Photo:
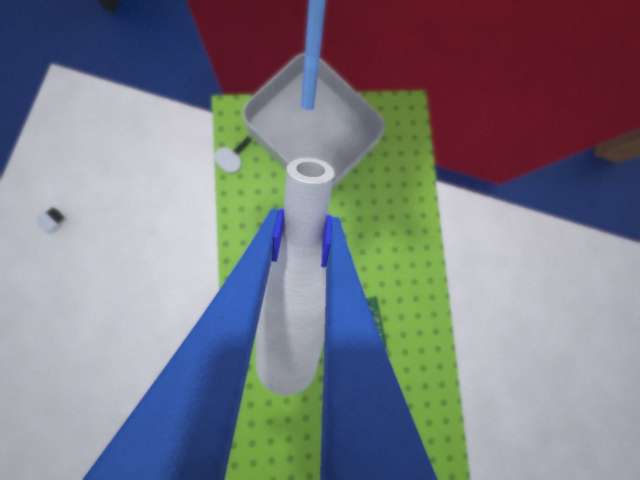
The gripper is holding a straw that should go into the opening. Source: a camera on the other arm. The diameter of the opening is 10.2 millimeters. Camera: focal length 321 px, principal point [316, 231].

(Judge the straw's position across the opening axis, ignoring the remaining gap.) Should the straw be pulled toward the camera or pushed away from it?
pulled
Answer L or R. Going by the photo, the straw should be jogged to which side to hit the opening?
R
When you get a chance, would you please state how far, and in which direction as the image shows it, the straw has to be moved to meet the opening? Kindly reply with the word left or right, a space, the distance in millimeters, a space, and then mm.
right 3 mm
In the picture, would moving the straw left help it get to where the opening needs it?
No
